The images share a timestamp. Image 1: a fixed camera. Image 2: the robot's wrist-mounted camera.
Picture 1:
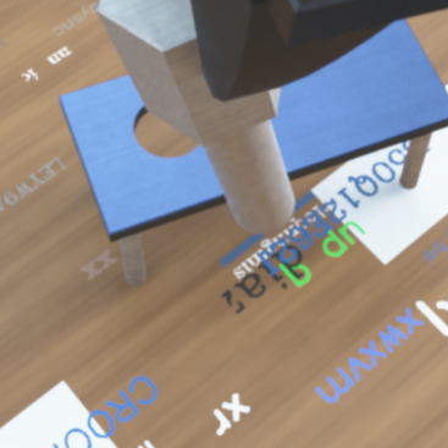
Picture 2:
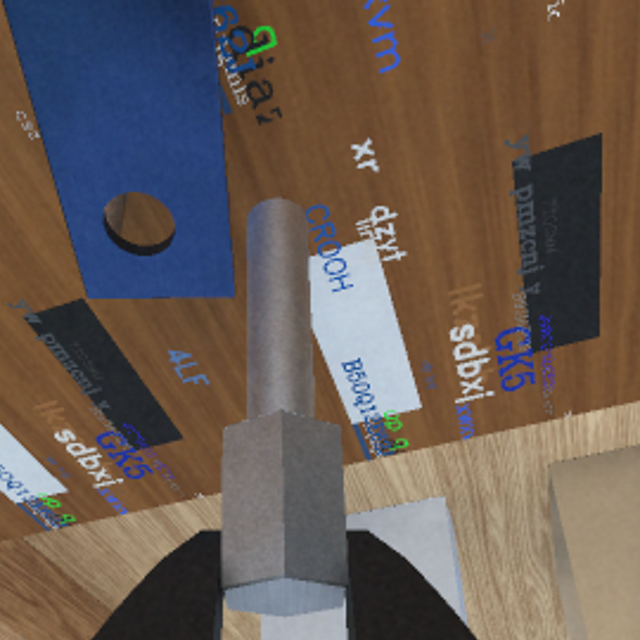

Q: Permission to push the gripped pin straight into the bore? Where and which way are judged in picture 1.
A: Not yet. Tilt the gripped pin's tail end 10 degrees right and 4 degrees farther from the camera, pivoting on its tip. Shift the gripped pin 20.7 mm left and 27.8 mm farther from the camera. Then push it straight in.
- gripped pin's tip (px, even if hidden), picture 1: (264, 207)
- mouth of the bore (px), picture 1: (169, 126)
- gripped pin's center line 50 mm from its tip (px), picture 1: (222, 96)
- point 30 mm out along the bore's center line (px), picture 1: (164, 52)
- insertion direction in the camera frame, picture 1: [-0.02, 0.54, 0.84]
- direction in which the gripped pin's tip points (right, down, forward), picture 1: [0.15, 0.46, 0.88]
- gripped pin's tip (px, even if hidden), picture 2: (277, 217)
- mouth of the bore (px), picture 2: (139, 225)
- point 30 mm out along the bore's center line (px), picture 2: (127, 311)
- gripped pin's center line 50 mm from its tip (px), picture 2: (281, 416)
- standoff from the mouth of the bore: 12.0 mm
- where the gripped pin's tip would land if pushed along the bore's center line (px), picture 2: (277, 184)
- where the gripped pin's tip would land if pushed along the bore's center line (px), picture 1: (262, 232)

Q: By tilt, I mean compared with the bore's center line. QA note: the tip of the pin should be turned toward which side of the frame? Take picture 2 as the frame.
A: Right

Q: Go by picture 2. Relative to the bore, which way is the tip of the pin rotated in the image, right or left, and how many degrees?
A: Left, 2 degrees
